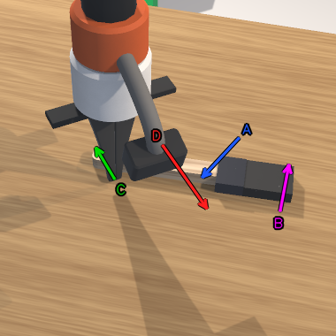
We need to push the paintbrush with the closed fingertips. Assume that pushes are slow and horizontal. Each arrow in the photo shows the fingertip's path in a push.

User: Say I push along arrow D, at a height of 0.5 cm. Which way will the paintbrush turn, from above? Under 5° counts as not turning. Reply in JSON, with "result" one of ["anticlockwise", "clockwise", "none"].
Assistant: {"result": "anticlockwise"}

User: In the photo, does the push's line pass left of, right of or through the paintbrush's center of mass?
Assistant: Left of it

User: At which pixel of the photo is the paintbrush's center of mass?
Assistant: (207, 172)

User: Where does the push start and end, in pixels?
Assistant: From (162, 145) to (206, 207)
